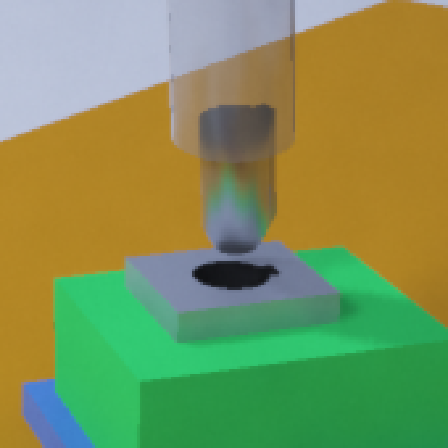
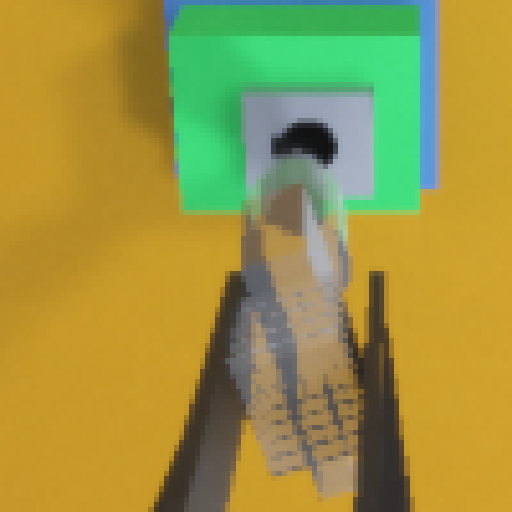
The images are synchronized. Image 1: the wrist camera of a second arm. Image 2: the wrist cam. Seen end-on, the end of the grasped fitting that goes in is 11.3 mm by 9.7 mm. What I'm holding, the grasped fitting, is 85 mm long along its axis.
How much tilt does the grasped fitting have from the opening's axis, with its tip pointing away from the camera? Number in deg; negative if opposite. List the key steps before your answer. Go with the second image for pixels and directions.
Tip at [296, 169]
50 mm back along its center line: [300, 289]
If it were straight, that would be at [270, 308]
The difference has a component of 22.3 px towards the camera
At about 5.55 px/mm, that's 22.3 / 5.55 = 4.0 mm
Its rear end leans asin(4.0 / 50) = 5° that way, so its tip points away from the camera
=> 5
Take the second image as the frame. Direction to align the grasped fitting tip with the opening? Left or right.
Right
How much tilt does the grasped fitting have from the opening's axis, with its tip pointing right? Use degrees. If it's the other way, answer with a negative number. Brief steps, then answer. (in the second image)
Tip at [296, 169]
50 mm back along its center line: [300, 289]
If it were straight, that would be at [270, 308]
The difference has a component of 26.5 px right
At about 6.47 px/mm, that's 26.5 / 6.47 = 4.1 mm
Its rear end leans asin(4.1 / 50) = 5° that way, so its tip points left
=> -5
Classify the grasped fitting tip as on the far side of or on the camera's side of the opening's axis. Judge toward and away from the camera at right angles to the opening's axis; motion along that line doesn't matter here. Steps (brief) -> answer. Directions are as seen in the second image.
The second image: tip at [296, 169], opening at [308, 146]
The first image: tip at [236, 244], opening at [231, 274]
Let g be the gap along the axis, d the offset away from the second image's camera, and s the offset to the right in the second image
s ≈ -1.4 mm
In the second image it looks 4.8 mm out along the axis: 0.42 g + 0.91 d + 0.01 s = 4.8
In the first image it looks 4.4 mm out along the axis: 0.93 g + 0.36 d - 0.08 s = 4.4
Solving: g = 3.1 mm, d = 3.8 mm
=> Far side
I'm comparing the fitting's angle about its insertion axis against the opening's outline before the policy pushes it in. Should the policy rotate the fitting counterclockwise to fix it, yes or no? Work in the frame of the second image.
No.
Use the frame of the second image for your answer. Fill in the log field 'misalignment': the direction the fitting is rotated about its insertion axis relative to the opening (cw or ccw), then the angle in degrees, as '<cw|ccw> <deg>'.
ccw 16
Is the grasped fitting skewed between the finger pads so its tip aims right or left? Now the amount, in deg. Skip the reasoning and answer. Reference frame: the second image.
6 degrees left
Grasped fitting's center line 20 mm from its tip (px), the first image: [233, 113]
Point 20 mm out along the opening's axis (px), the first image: [237, 139]
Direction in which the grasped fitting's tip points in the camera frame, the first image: [0.03, 0.87, 0.49]
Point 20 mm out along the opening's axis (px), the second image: [300, 192]
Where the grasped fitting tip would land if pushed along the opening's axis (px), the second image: [298, 162]
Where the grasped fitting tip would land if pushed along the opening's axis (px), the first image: [235, 264]
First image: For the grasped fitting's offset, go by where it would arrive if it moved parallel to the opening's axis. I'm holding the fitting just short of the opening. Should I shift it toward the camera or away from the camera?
I should shift it toward the camera.
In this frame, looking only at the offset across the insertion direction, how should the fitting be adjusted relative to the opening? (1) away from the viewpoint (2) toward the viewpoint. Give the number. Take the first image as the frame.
2
